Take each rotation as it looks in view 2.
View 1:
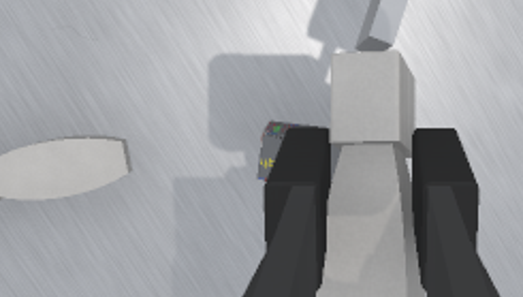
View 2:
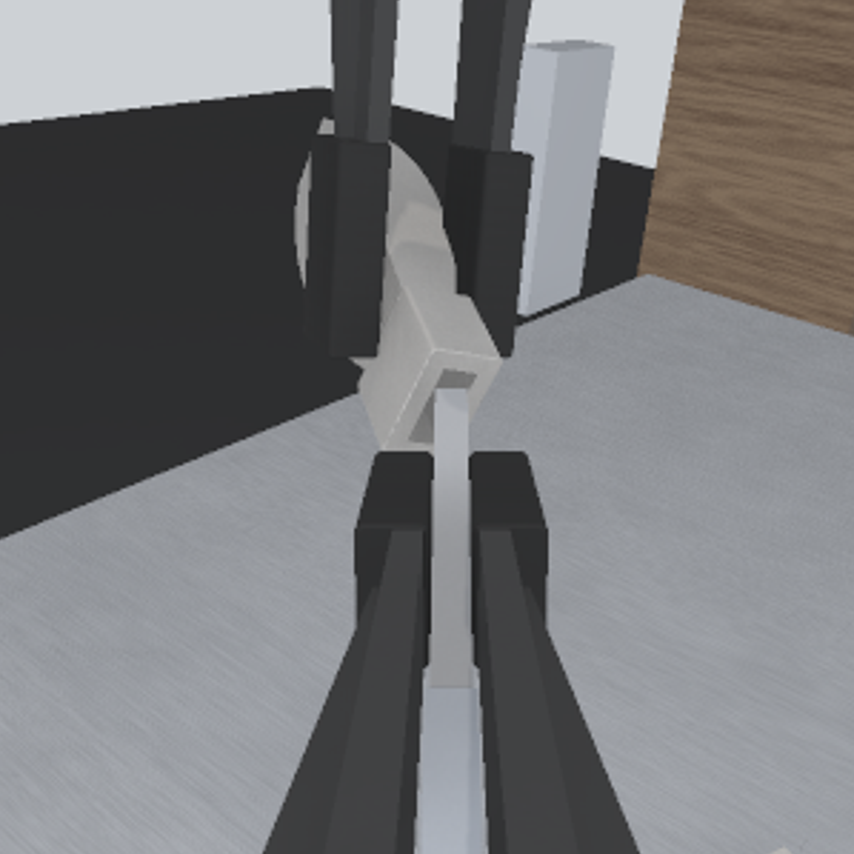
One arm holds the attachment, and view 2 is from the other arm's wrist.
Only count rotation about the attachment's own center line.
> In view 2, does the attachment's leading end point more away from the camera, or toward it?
toward
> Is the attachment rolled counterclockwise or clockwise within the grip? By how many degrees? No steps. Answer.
clockwise, 11°
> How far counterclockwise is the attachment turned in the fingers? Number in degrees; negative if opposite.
-11
